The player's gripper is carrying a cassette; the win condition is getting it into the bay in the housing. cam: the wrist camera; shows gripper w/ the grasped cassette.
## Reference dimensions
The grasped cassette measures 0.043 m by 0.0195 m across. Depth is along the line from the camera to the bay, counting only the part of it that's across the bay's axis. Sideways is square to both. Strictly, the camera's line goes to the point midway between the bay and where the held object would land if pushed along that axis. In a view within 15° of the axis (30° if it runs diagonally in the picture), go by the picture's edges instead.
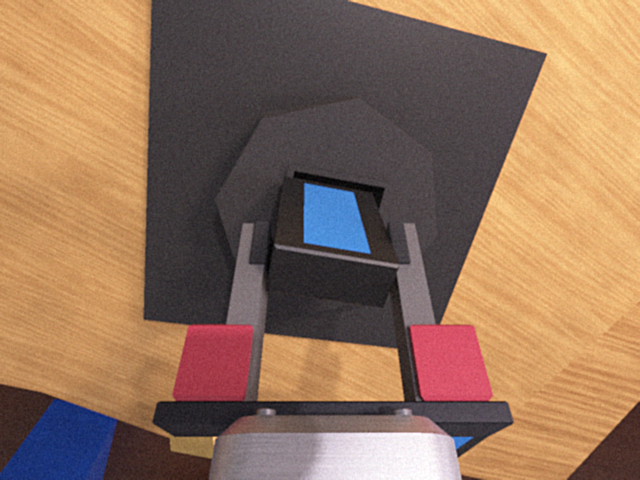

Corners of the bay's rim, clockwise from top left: (294, 170), (385, 187), (373, 229), (286, 215)

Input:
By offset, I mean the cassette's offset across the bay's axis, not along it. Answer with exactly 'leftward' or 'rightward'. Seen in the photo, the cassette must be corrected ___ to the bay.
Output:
rightward

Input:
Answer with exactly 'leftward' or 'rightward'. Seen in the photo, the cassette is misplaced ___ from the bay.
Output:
leftward
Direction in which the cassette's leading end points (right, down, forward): [-0.03, -0.52, 0.86]
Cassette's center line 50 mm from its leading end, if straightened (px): (337, 242)
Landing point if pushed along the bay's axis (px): (323, 199)
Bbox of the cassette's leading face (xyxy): [279, 177, 369, 225]
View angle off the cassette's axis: 25°
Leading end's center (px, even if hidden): (324, 202)
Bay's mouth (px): (335, 201)
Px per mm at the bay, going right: 2.0

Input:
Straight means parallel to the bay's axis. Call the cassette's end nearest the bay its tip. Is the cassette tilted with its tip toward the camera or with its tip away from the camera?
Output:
It's tilted 6° with its tip toward the camera.

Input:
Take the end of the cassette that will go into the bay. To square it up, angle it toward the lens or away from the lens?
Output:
Away from the lens
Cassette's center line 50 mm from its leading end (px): (329, 258)

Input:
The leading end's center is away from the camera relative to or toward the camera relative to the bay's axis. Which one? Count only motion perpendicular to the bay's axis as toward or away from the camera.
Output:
Toward

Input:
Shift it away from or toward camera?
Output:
Away

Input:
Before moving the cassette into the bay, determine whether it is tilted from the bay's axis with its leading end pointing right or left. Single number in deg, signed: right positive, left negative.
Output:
5

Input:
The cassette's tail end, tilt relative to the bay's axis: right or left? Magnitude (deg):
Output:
Left, 5°

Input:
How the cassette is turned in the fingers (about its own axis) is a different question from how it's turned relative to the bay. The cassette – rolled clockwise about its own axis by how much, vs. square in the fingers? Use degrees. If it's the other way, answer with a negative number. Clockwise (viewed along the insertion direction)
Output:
12
